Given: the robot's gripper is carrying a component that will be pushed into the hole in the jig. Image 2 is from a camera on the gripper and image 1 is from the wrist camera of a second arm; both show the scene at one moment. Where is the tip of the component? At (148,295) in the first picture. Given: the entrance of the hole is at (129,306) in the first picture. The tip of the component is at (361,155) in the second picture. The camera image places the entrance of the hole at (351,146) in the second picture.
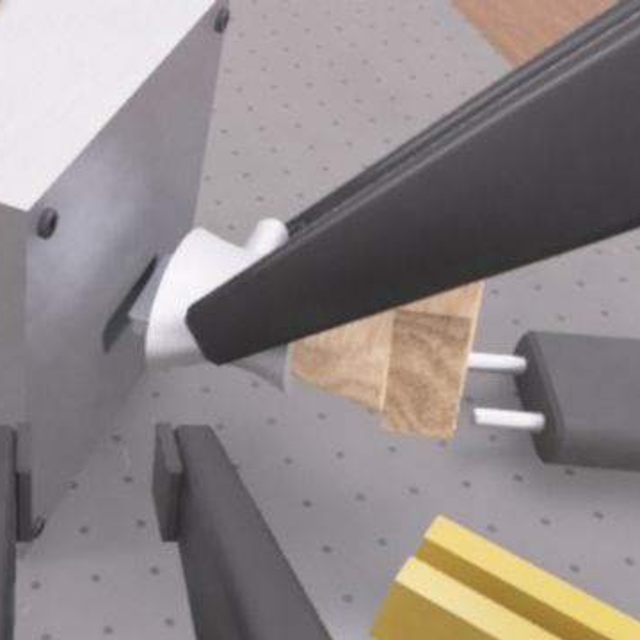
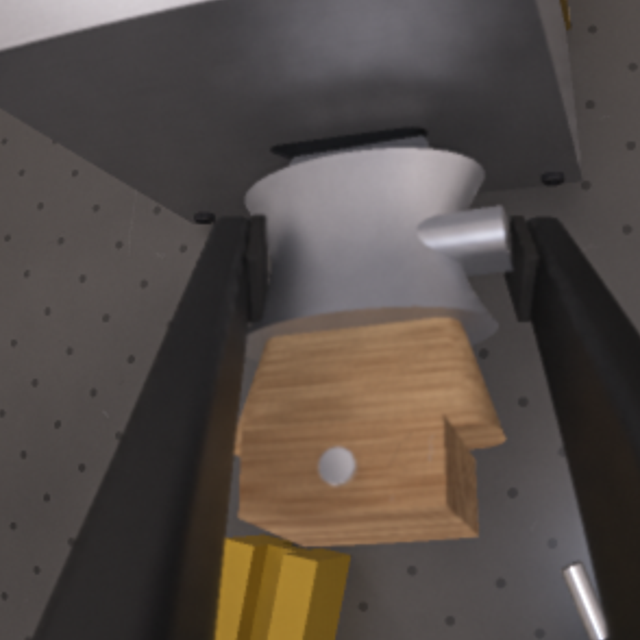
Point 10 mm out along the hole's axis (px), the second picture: (352,199)
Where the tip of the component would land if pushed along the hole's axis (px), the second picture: (361,139)
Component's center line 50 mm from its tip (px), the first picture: (394,326)

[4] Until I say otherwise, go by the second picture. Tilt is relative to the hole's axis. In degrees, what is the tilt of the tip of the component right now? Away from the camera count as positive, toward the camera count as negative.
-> +12°

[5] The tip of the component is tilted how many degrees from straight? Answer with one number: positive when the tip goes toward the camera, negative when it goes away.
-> -12°
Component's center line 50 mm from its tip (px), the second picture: (366,438)
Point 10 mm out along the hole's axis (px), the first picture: (173,321)

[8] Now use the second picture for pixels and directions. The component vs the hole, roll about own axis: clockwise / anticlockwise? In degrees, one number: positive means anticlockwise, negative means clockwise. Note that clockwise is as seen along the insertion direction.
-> -2

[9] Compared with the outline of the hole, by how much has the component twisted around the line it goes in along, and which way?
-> Clockwise, 2°.
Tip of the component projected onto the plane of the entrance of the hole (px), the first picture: (135,291)
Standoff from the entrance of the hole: 3.0 mm

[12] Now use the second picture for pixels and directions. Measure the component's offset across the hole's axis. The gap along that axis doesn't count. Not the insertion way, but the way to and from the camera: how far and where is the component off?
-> 3.1 mm too close to the camera

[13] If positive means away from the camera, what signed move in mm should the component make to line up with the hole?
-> +3.1 mm
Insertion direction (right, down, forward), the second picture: [0.00, -0.96, 0.28]

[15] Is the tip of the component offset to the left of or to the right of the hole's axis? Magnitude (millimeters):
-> Right, 1.7 mm
